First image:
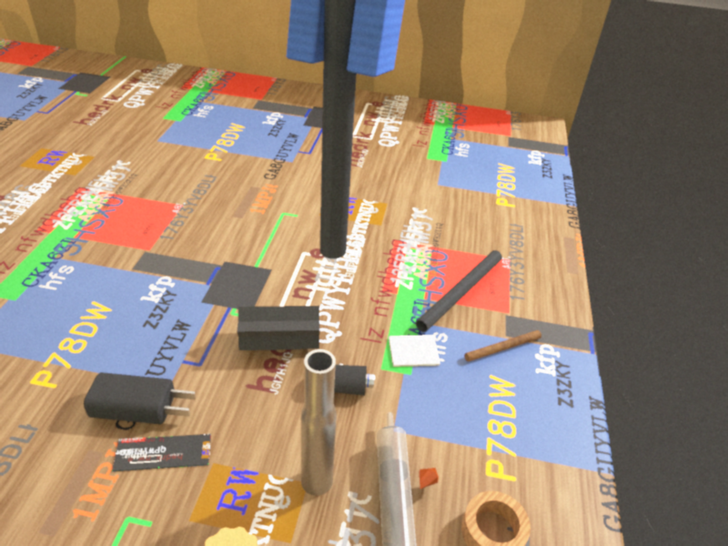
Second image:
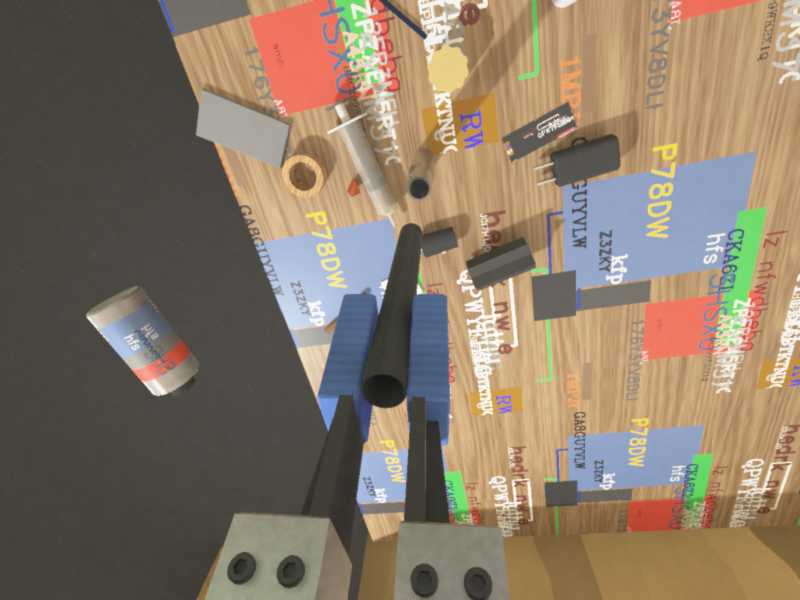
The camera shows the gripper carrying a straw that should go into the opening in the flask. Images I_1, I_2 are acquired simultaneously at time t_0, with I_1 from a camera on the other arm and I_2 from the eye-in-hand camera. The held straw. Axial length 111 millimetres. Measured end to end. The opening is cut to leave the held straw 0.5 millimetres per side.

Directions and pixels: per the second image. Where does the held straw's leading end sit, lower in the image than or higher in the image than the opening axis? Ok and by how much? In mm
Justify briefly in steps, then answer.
Tip at (411, 234), opening at (419, 189)
Gap along the axis ≈ 61.2 mm
Pushed straight in, it lands at (416, 201)
Its miss has a component of 12.4 px toward the bottom of the picture
Scale that way ≈ 1.65 px/mm
Offset = 12.4 / 1.65 = 7.5 mm
Final answer: lower, 7.5 mm
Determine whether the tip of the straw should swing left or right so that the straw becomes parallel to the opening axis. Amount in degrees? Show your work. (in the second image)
Tip at (411, 234)
50 mm back along its center line: (403, 278)
If it were straight, that would be at (403, 278)
The difference has a component of 0.0 px left
At about 2.72 px/mm, that's 0.0 / 2.72 = 0.0 mm
Its back end leans asin(0.0 / 50) = 0° that way
Final answer: 0 degrees
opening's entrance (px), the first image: (320, 361)
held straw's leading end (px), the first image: (333, 250)
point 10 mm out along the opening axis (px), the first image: (320, 346)
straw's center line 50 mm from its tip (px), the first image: (337, 140)
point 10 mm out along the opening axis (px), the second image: (418, 192)
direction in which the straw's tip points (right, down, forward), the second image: [0.08, -0.47, 0.88]
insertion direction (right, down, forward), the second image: [0.08, -0.47, 0.88]
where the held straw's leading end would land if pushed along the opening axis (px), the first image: (329, 351)
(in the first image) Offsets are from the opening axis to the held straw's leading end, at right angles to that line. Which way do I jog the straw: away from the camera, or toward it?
toward
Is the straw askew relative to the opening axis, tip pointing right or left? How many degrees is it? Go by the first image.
0 degrees
